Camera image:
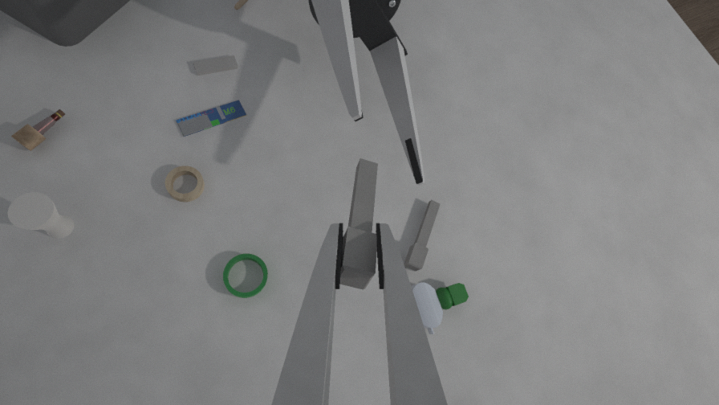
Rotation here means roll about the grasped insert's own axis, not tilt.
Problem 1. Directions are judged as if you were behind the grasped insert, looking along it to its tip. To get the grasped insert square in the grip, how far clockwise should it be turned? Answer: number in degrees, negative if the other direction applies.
-17.4
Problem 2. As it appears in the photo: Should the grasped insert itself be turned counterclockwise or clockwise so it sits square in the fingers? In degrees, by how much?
17.4° counterclockwise
